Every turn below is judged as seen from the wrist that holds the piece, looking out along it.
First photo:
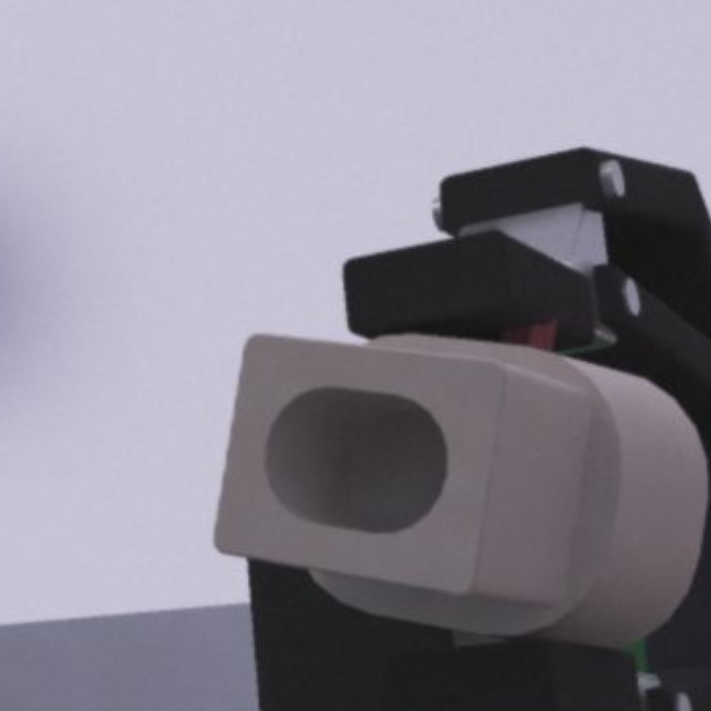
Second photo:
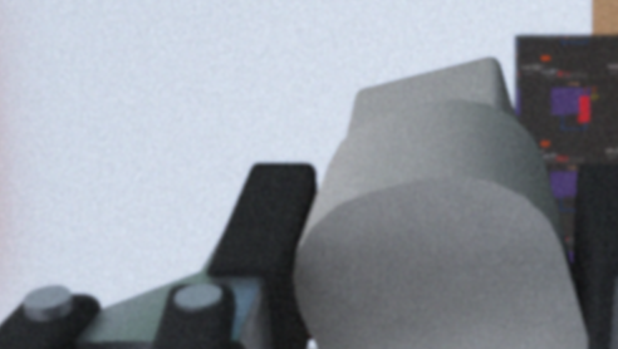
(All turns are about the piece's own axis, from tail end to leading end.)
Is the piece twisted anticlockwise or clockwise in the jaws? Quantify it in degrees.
Anticlockwise, 16°
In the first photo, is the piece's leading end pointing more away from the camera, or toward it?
Toward
